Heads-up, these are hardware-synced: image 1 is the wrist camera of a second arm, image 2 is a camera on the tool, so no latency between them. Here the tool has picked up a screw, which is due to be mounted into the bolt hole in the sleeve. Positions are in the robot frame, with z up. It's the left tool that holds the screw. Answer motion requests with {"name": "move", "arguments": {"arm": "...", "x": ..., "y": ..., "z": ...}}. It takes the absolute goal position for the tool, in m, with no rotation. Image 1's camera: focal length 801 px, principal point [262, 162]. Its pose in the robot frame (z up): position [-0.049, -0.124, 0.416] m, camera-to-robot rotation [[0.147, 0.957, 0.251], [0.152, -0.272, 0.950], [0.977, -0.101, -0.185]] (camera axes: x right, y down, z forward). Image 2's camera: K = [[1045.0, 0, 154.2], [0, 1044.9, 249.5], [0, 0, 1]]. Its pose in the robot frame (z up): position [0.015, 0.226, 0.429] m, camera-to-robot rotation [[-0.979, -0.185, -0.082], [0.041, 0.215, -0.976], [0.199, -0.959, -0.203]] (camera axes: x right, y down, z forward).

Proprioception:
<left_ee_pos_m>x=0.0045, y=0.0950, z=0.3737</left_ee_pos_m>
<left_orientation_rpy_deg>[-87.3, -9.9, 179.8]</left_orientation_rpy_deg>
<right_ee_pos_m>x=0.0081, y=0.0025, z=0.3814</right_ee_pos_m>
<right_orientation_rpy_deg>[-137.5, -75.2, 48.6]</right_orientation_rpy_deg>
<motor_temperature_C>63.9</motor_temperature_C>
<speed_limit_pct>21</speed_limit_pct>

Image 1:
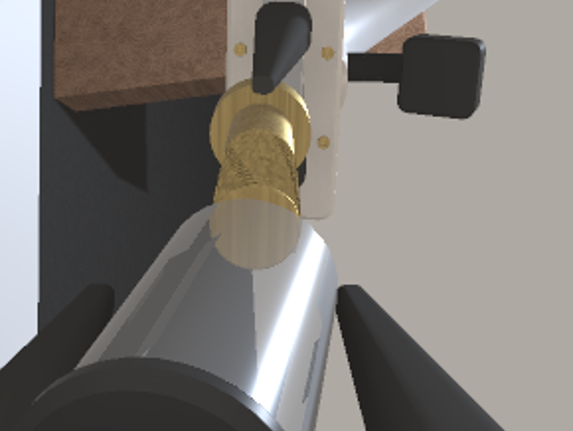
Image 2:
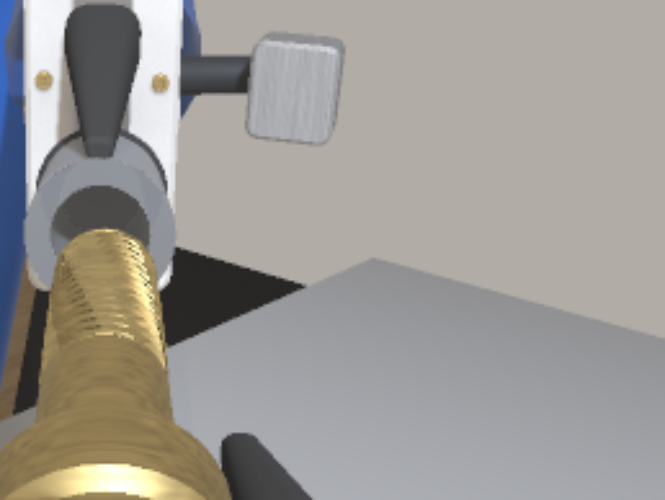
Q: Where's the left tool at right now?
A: x=0.0045, y=0.0950, z=0.3737

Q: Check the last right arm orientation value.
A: [-137.5, -75.2, 48.6]
